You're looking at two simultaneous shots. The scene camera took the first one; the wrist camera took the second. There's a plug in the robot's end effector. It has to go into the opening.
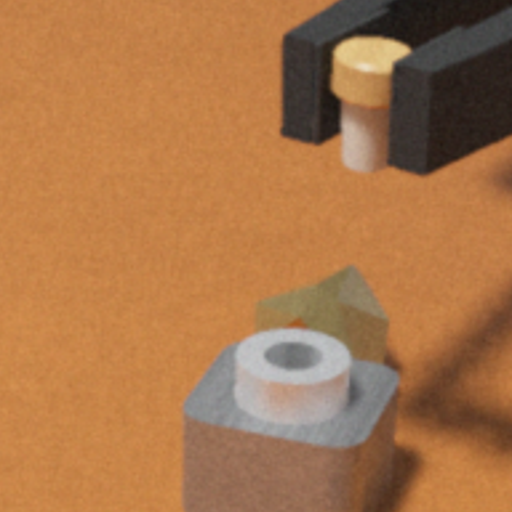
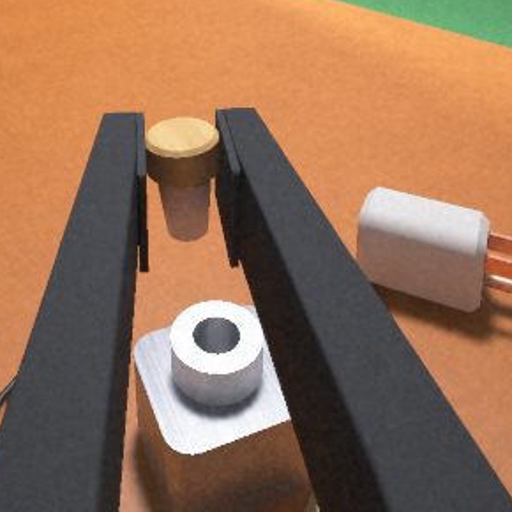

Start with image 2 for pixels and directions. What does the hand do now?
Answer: Tilt the plug's rear end 2.2 degrees right, pivoting on its tip. Shift the plug 6 mm right and 13 mm away from the camera. Then push it straight in.
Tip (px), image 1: (365, 162)
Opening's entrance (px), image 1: (293, 355)
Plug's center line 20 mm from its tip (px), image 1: (374, 71)
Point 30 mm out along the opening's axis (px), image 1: (298, 229)
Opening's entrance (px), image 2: (216, 334)
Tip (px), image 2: (188, 228)
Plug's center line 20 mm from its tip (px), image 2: (182, 150)
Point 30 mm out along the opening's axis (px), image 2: (214, 238)
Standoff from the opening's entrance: 43 mm
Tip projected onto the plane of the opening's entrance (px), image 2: (192, 377)
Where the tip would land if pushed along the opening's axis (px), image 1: (354, 344)
